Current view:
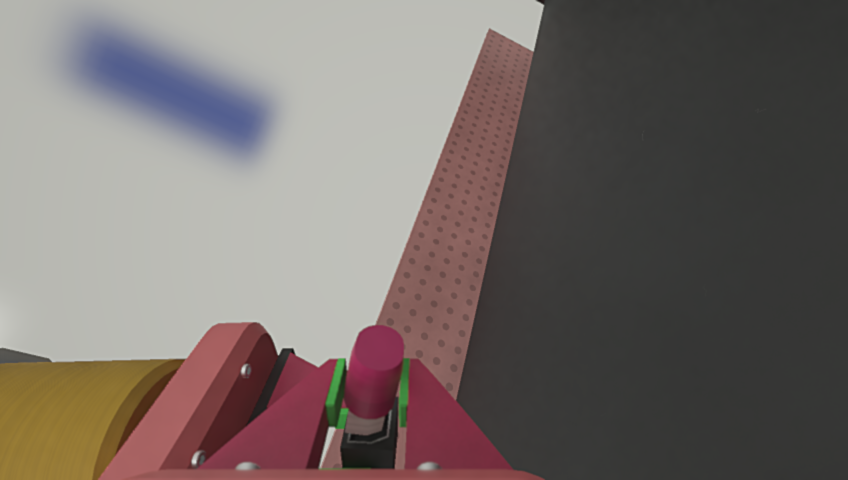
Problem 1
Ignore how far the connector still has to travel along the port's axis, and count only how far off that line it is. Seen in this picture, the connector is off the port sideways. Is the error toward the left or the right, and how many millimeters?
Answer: Toward the left, 1.6 mm
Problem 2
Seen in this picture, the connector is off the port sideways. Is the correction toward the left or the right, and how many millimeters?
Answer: Toward the right, 1.6 mm
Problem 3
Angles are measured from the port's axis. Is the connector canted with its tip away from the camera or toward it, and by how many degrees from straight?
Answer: Tip away from the camera, 2°
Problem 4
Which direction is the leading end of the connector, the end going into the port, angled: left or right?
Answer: left
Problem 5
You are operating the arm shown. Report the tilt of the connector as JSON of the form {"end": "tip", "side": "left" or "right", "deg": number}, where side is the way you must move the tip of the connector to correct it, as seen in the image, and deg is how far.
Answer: {"end": "tip", "side": "right", "deg": 9}
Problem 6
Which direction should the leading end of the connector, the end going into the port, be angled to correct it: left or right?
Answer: right
